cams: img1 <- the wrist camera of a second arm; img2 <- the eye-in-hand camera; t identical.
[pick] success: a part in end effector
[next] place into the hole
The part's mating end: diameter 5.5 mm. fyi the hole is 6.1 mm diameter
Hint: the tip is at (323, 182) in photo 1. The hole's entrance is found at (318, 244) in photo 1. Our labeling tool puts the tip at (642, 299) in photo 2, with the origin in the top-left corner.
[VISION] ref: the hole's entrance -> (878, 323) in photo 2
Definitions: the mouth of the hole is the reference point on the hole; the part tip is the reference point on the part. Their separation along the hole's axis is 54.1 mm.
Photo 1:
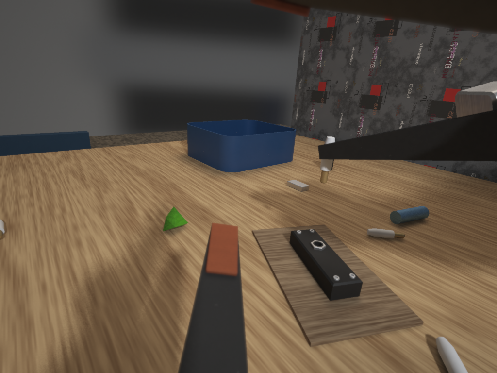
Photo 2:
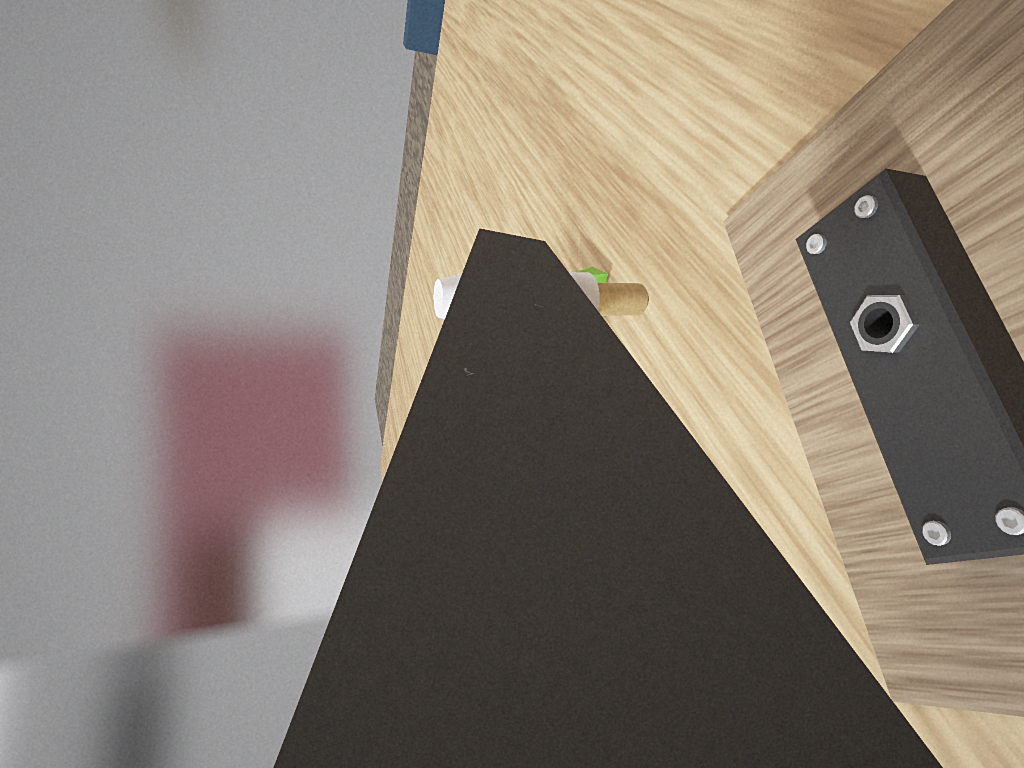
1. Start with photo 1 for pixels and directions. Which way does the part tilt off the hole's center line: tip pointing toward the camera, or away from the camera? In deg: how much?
2 degrees away
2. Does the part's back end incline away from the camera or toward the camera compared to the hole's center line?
toward
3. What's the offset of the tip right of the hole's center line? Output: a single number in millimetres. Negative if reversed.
-4.0
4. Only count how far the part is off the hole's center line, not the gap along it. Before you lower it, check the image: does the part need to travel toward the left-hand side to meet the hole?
No
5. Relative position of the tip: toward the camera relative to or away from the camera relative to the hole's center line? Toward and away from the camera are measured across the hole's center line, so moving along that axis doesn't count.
away
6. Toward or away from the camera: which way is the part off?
Away from the camera
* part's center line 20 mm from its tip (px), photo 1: (327, 158)
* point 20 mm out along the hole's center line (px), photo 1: (321, 223)
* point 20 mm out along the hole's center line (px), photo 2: (805, 321)
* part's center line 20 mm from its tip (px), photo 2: (536, 299)
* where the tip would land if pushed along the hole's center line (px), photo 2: (861, 309)
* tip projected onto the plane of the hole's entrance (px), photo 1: (313, 241)
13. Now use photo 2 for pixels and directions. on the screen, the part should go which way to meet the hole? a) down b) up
a
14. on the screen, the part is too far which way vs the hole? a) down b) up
b
